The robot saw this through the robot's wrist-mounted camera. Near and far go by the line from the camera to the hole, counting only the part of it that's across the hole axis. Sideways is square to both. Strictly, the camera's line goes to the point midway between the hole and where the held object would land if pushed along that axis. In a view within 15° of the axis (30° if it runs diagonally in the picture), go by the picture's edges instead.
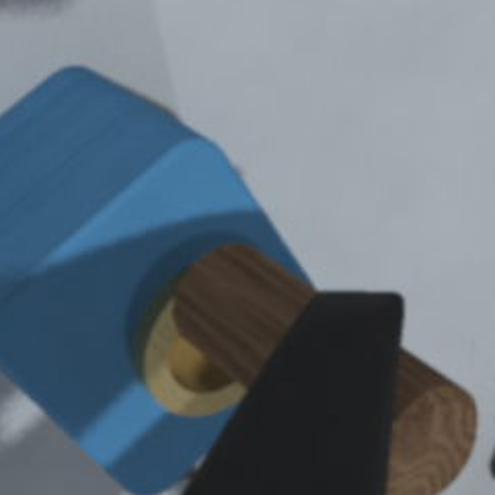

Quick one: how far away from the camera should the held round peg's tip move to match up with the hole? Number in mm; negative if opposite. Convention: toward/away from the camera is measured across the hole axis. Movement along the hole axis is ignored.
18.7

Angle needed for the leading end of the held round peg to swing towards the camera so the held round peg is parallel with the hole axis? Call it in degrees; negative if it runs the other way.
0

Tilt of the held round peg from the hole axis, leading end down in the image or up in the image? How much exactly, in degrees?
0 degrees
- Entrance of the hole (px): [220, 340]
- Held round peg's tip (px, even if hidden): [217, 291]
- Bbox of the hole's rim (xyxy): [168, 287, 268, 393]
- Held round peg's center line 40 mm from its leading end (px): [401, 427]
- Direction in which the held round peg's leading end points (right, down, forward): [-0.69, -0.32, 0.65]
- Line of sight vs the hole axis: 43 degrees
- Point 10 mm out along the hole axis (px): [256, 369]

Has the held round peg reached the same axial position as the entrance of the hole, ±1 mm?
No
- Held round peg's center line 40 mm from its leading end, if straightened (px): [400, 427]
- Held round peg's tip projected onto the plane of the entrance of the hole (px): [168, 255]
